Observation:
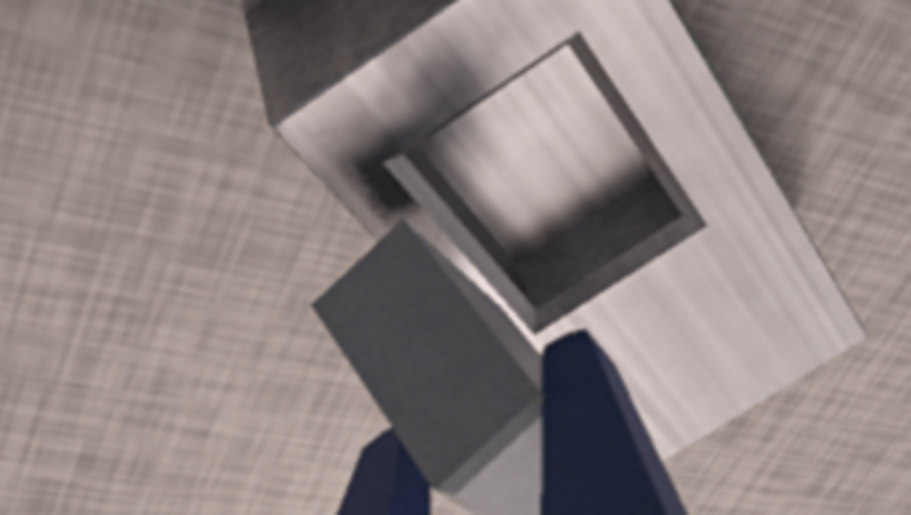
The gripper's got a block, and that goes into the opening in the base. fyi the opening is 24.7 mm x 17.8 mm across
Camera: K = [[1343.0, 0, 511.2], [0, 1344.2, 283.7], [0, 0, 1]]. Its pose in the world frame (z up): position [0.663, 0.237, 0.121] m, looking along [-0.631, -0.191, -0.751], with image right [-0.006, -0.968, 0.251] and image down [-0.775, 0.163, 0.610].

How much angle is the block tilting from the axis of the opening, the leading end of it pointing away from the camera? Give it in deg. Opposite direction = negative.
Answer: -8
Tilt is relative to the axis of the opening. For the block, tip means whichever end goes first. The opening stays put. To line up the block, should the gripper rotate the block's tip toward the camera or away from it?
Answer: Rotate the tip 8° away from the camera.
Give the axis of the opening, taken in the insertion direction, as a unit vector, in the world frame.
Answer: [0.00, 0.00, -1.00]
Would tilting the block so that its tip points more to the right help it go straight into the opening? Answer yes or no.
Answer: yes
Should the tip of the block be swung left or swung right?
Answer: It should be swung right.
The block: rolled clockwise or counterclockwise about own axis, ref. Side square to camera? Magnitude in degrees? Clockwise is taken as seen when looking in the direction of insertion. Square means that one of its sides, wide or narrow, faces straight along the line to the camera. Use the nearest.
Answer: 10° counterclockwise
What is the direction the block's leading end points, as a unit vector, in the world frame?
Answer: [0.07, 0.27, -0.96]
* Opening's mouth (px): (554, 196)
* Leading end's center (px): (406, 299)
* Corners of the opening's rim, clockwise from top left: (407, 164), (572, 53), (688, 224), (539, 319)
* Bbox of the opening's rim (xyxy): [407, 53, 688, 319]
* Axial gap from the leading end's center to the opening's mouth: 0.8 cm
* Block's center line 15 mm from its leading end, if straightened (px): (441, 413)
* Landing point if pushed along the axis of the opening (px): (390, 248)
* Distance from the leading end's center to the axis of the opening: 1.6 cm
